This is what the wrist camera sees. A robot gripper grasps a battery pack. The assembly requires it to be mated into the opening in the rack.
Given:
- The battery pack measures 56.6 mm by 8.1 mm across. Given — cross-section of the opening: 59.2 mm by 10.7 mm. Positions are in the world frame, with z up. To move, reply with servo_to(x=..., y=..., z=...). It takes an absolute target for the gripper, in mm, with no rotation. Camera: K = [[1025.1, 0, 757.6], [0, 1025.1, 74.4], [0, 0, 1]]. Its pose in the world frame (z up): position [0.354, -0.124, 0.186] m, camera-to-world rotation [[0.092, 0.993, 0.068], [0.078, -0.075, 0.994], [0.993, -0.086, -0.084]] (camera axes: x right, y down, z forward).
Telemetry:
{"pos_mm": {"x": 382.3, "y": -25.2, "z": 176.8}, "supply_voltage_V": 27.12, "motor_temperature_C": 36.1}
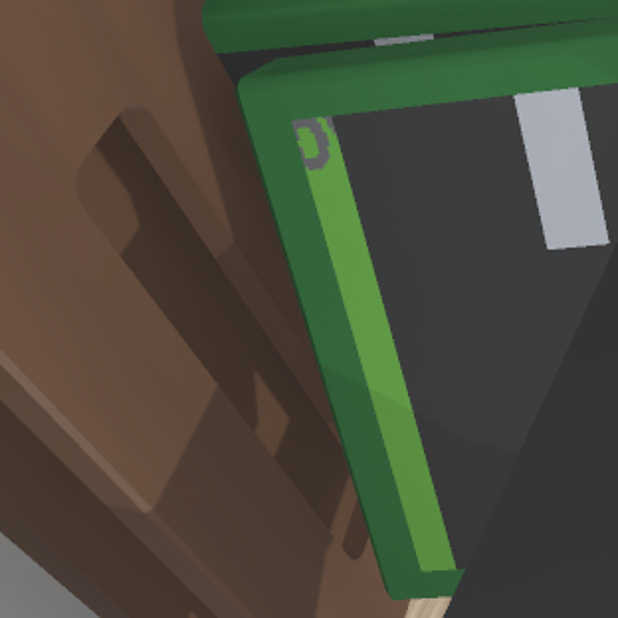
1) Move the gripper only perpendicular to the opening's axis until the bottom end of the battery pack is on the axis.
servo_to(x=382.9, y=-28.6, z=176.8)
